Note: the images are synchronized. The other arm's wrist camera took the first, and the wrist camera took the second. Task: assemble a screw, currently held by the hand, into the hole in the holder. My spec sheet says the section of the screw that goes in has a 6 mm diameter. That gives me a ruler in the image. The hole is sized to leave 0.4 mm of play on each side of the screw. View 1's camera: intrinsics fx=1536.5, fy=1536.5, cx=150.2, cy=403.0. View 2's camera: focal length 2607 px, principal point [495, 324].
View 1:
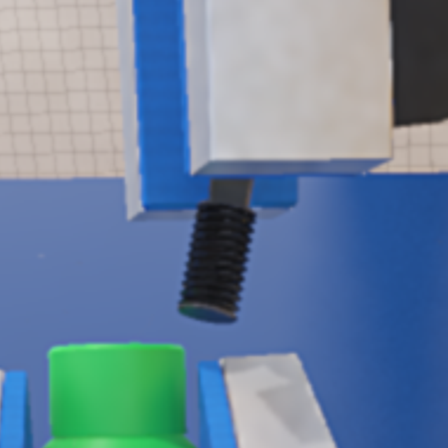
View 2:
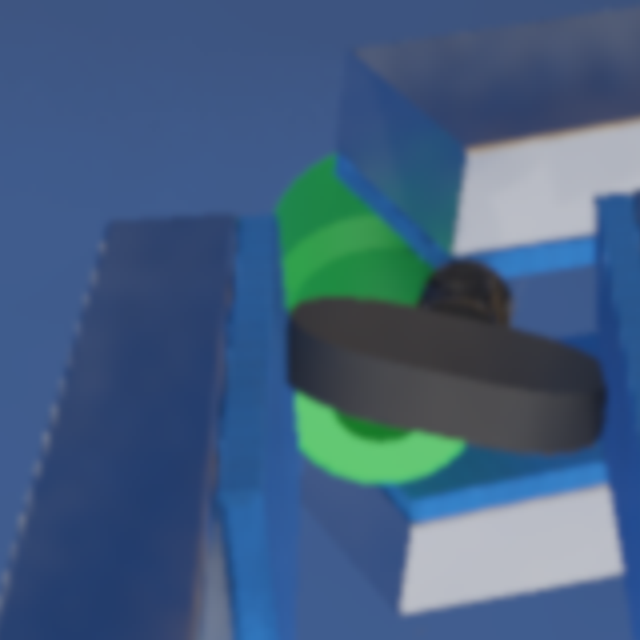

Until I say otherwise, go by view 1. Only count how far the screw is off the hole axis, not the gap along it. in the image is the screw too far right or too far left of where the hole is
too far right

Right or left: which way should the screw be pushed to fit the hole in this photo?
It should be pushed to the left.

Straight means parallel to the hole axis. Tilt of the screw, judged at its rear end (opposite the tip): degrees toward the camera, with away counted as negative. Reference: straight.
-8°

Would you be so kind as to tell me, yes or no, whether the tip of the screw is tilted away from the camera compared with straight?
No

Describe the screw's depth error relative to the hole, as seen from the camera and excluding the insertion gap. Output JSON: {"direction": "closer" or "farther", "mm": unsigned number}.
{"direction": "closer", "mm": 4}

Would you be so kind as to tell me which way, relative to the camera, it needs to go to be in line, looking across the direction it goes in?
Away from the camera
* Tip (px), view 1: [206, 316]
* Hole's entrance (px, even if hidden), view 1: [117, 347]
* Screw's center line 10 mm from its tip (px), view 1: [225, 214]
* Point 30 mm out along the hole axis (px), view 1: [111, 38]
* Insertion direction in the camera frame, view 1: [0.02, 1.00, -0.02]
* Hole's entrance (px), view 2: [381, 397]
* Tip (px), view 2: [466, 304]
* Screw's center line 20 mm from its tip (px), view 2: [441, 390]
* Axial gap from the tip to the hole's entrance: 3 mm
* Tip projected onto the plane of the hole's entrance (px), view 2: [465, 285]
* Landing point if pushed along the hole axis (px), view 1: [207, 343]
